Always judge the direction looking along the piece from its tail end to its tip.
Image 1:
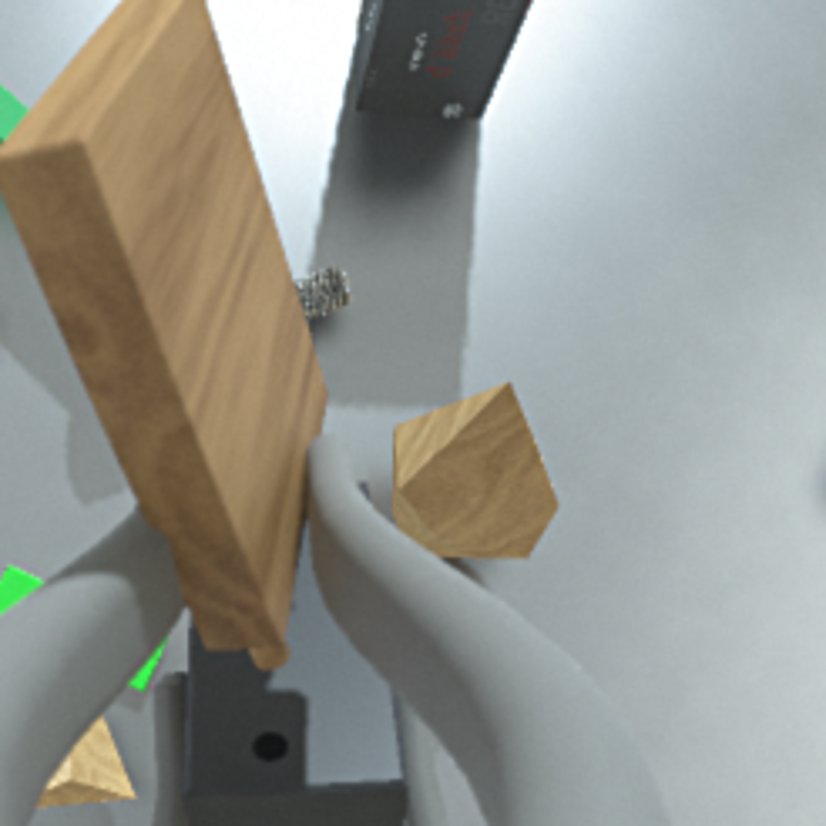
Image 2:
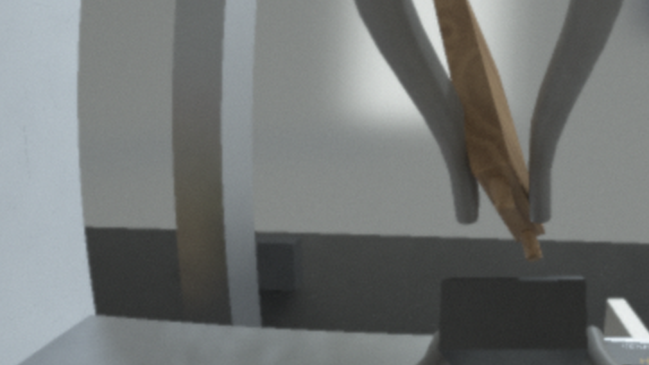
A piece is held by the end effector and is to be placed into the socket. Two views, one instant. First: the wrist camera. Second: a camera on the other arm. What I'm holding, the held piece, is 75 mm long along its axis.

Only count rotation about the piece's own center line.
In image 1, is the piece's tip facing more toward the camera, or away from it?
away
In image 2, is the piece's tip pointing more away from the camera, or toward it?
toward
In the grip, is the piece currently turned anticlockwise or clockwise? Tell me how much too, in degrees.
clockwise, 10°
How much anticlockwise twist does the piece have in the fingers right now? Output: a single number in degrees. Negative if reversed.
-10
